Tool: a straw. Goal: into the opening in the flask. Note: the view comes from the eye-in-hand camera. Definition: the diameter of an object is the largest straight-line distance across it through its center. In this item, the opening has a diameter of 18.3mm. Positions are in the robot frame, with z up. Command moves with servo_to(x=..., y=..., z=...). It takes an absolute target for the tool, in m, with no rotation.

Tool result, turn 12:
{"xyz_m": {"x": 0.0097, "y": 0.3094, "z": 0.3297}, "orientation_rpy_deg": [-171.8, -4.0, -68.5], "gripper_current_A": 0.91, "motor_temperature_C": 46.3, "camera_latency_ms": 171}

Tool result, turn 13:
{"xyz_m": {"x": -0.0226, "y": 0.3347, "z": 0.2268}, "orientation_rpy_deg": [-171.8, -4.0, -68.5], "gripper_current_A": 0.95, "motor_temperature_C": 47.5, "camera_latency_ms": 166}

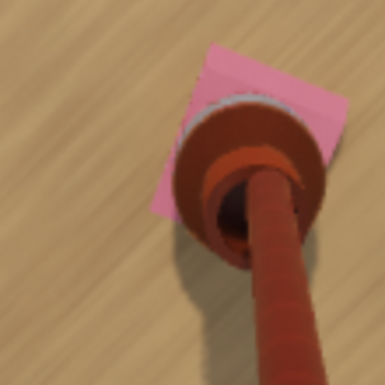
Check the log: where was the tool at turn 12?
{"x": 0.0097, "y": 0.3094, "z": 0.3297}
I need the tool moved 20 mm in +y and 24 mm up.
servo_to(x=-0.0226, y=0.3547, z=0.2508)
